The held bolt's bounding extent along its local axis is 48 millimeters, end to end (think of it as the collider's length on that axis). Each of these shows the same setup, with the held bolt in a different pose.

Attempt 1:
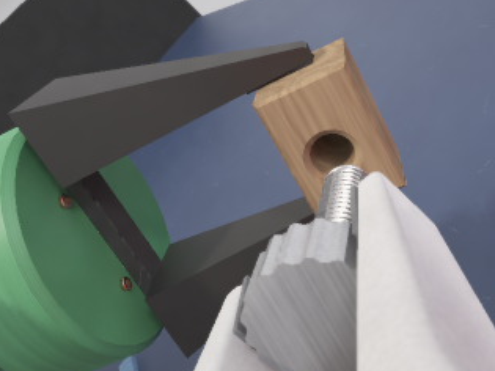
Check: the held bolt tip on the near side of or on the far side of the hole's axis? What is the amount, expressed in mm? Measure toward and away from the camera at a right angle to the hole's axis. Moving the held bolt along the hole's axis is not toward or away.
Near side, 5.0 mm
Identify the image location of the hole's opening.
(332, 157)

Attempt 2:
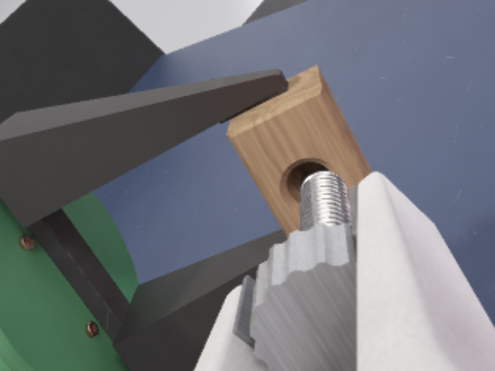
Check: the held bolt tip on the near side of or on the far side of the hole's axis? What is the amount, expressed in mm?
Near side, 7.1 mm
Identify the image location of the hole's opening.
(310, 186)

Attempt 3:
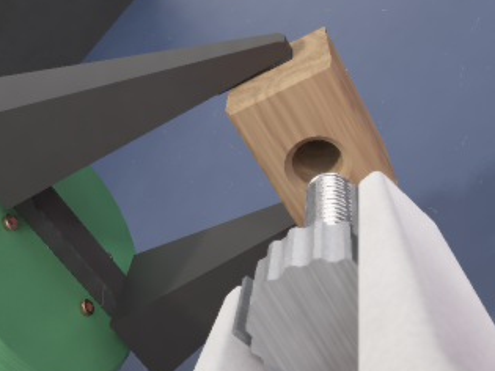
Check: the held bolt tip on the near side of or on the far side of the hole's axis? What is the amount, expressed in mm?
Far side, 3.1 mm
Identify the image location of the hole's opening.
(318, 166)

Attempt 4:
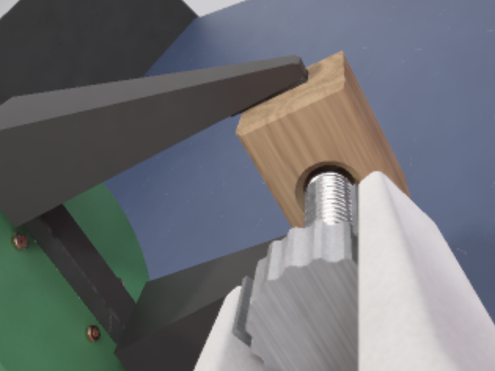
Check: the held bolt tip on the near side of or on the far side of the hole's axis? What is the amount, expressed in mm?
0.0 mm
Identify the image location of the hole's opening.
(330, 192)
